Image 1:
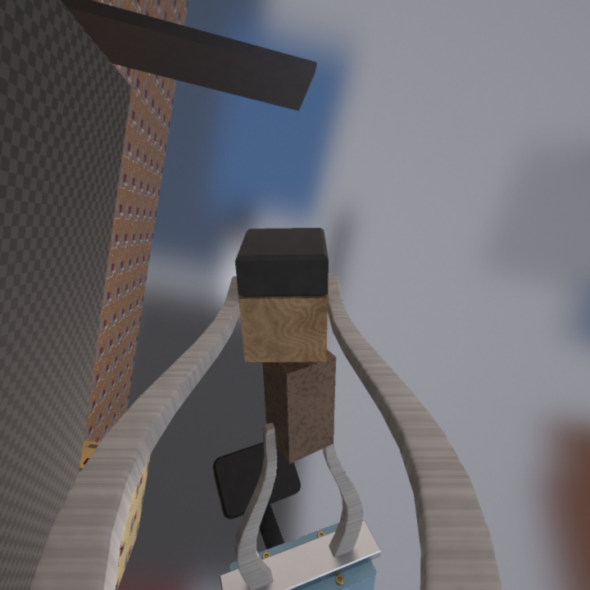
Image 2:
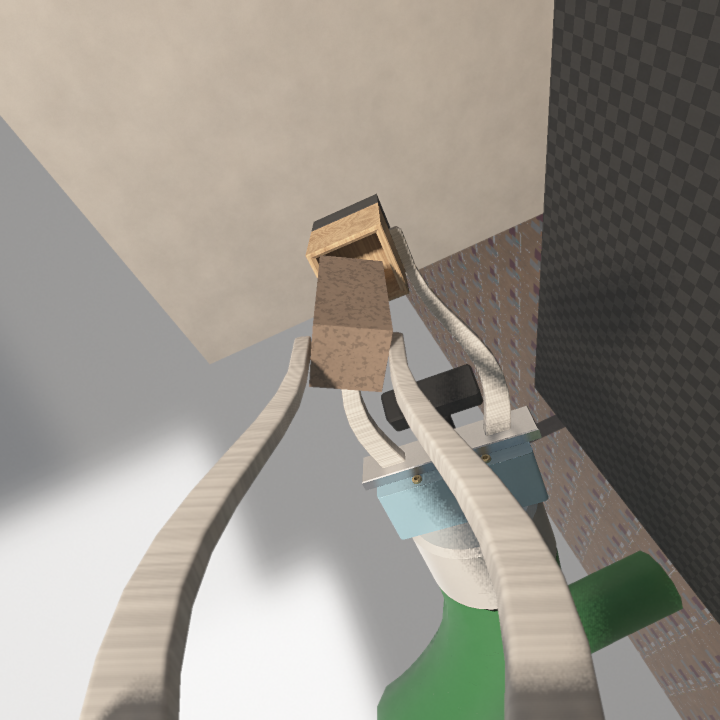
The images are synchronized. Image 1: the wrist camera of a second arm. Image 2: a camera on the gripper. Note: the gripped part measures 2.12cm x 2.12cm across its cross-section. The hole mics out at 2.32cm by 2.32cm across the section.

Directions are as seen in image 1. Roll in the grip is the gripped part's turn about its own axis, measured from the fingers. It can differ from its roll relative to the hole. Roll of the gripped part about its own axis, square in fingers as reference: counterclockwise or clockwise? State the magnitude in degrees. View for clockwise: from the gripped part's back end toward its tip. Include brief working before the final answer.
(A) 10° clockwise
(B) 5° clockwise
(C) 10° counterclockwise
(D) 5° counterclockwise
Across its tip, its midline runs from (273, 359) to (321, 343)
Square in the fingers, that would run from (271, 356) to (323, 346)
So it's rolled about 10° clockwise
=> A
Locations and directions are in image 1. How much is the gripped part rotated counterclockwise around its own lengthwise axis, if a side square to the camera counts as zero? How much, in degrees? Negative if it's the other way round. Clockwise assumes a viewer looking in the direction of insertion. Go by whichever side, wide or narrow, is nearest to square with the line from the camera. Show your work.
Across its tip, its midline runs from (273, 359) to (321, 343)
Square to the camera, that would run from (270, 351) to (325, 350)
So it's rolled about 29° clockwise
=> -29
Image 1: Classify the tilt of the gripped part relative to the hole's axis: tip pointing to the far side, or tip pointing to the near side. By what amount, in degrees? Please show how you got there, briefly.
Tip at (297, 351)
30 mm back along its center line: (298, 411)
If it were straight, that would be at (299, 409)
The difference has a component of 2.4 px to the near side
At about 1.73 px/mm, that's 2.4 / 1.73 = 1.4 mm
Its back end leans asin(1.4 / 30) = 3° that way, so its tip points to the far side
=> far side, 3°
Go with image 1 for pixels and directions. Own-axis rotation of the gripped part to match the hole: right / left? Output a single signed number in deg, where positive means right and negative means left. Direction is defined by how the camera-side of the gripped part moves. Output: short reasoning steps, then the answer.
Across its tip, its midline runs from (273, 359) to (321, 343)
Matched to the hole, that would run from (270, 351) to (325, 351)
So it's rolled about 30° right
=> -30
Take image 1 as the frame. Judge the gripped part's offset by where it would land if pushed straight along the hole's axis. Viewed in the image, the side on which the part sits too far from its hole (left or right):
Right
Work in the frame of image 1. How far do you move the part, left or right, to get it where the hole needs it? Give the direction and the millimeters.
4.1 mm left
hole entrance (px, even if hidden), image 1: (287, 339)
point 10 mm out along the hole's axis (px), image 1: (287, 360)
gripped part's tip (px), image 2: (348, 286)
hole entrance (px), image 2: (358, 275)
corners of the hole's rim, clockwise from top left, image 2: (315, 259), (376, 233), (400, 290), (343, 313)
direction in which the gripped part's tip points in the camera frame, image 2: [-0.03, -0.59, 0.81]
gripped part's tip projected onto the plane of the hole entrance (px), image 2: (348, 279)
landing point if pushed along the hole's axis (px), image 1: (297, 339)
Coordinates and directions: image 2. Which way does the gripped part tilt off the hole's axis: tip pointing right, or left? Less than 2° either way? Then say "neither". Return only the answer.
neither
